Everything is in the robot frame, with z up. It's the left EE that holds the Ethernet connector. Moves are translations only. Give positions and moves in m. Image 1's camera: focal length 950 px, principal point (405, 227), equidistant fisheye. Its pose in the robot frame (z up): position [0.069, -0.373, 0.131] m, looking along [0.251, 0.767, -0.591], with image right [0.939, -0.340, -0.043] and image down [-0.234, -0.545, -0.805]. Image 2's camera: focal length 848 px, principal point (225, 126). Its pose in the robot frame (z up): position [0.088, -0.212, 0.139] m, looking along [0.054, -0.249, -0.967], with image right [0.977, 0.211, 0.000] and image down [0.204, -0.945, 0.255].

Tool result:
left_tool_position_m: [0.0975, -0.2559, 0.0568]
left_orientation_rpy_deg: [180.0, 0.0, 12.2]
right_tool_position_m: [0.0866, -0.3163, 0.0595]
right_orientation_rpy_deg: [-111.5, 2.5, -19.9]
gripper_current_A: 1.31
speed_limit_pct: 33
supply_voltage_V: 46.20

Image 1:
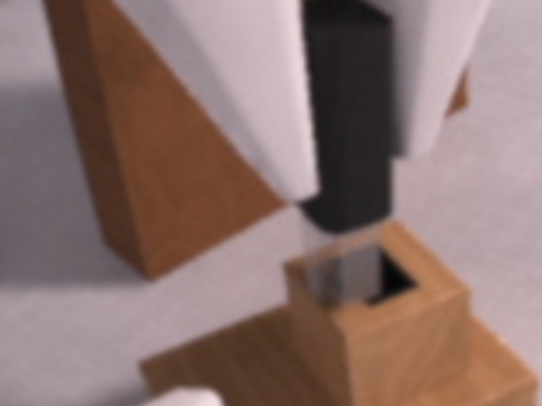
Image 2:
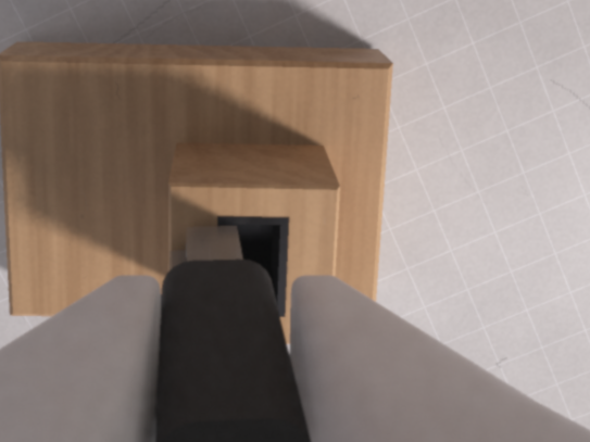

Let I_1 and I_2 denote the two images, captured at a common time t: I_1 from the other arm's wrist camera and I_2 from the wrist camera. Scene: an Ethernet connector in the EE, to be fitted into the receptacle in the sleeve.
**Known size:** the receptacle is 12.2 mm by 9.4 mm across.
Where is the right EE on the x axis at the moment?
0.0866
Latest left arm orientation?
[180.0, 0.0, 12.2]
